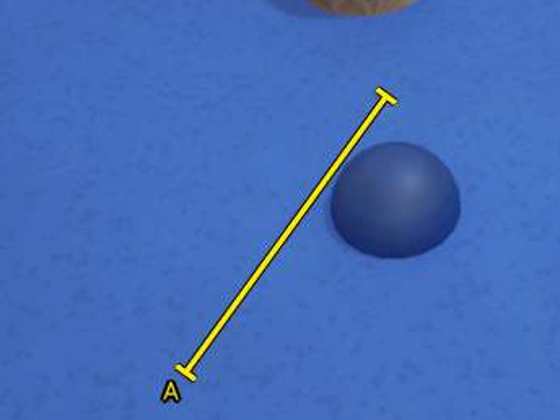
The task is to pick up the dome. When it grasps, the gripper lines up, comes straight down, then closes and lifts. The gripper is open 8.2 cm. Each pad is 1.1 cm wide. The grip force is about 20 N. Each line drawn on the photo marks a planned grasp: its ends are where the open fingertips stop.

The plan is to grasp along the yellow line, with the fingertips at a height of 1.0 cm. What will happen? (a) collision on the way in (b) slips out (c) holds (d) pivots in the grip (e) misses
b
